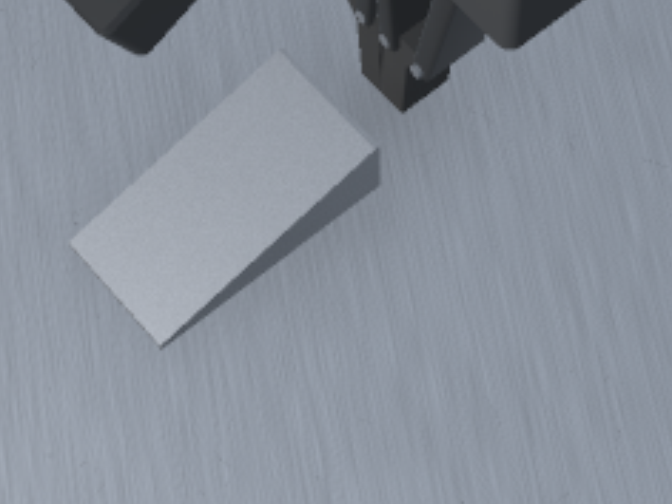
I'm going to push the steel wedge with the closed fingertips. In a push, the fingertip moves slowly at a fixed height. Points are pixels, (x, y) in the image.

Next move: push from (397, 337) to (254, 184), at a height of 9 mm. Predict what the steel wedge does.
It slides along with almost no turn.
